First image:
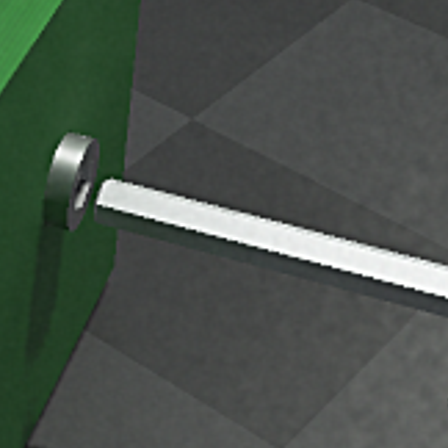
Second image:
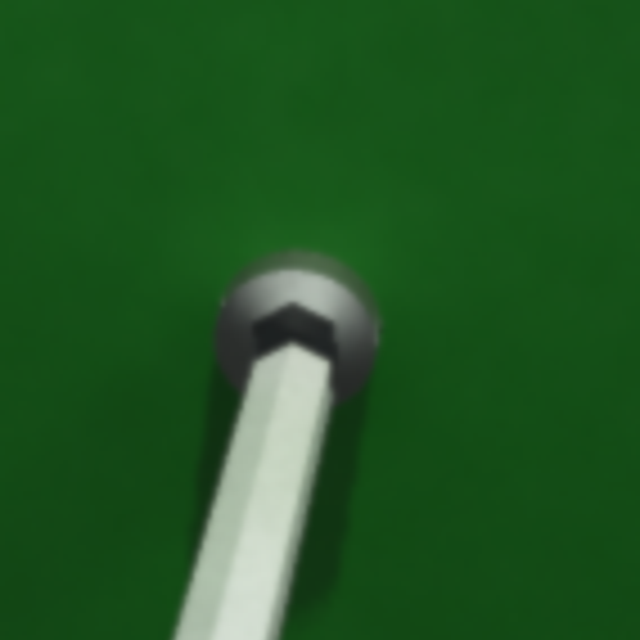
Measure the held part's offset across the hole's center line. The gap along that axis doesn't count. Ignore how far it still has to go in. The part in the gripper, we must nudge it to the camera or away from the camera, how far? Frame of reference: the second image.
To the camera, 1 mm.
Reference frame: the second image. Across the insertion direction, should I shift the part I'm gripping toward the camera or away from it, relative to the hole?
I should shift it toward the camera.
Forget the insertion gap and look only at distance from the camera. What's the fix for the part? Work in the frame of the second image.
Move it toward the camera.
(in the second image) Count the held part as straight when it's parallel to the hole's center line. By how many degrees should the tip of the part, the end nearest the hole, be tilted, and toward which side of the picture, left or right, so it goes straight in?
1.9° to the left
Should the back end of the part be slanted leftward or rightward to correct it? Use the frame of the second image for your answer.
It should be slanted rightward.
